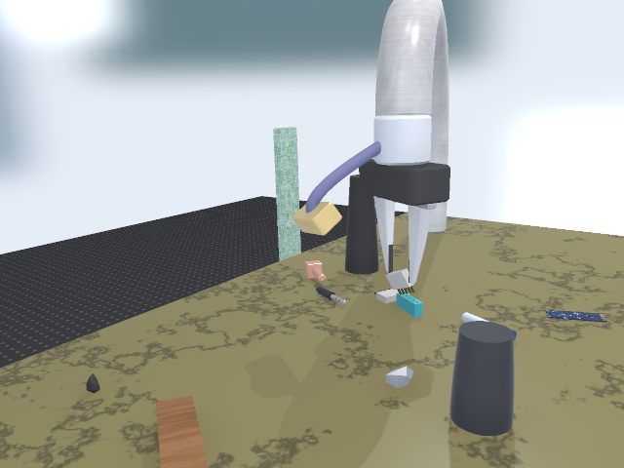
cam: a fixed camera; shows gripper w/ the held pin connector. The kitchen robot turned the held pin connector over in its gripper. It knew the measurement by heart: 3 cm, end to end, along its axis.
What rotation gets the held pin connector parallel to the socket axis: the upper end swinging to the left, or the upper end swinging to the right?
right

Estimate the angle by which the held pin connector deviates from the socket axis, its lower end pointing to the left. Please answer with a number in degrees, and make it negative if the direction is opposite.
-29

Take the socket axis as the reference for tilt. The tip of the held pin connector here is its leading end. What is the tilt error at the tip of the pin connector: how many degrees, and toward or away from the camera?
8° toward the camera

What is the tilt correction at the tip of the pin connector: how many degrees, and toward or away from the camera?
8° away from the camera

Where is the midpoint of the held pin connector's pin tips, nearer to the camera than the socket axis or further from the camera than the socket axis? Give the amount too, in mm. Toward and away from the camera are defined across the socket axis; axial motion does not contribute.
Hard to tell from this view: somewhere between 9.0 mm nearer and 6.0 mm further. I'd look again from closer, or from another side.

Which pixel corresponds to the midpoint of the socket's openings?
x=409, y=297

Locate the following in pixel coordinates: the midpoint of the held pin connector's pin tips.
x=407, y=293

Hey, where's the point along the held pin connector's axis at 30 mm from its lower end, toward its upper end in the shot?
x=395, y=272

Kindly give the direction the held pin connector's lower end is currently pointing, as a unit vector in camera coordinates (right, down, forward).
[0.47, 0.88, 0.00]

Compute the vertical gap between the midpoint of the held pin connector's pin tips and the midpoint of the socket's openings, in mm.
7.1 mm

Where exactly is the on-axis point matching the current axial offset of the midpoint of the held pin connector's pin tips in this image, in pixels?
x=409, y=292

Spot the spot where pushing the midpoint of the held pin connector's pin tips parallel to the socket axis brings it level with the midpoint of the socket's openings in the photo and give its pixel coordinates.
x=407, y=298

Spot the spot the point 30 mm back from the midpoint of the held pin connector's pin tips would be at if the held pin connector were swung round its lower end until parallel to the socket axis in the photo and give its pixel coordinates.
x=407, y=270
